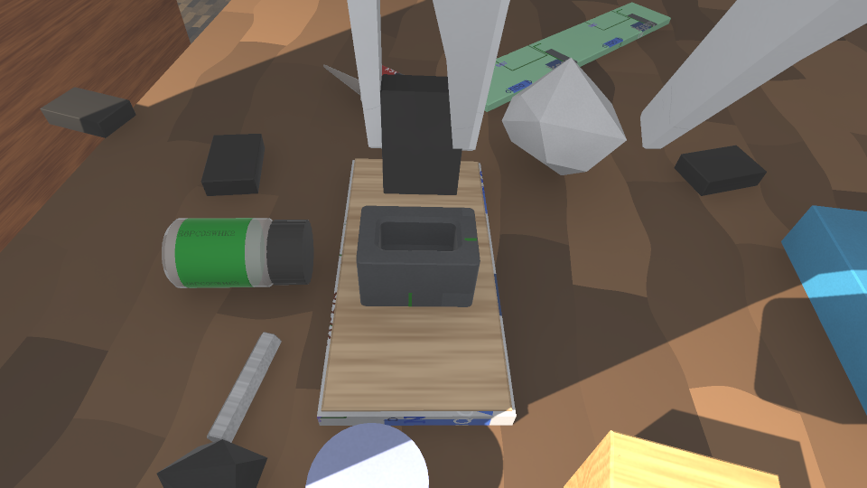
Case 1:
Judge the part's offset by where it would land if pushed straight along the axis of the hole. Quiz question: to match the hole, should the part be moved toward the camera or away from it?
Toward it
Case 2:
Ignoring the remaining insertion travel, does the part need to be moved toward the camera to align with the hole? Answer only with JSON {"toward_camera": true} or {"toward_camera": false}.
{"toward_camera": true}
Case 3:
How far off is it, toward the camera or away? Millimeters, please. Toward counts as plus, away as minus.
-1.6 mm
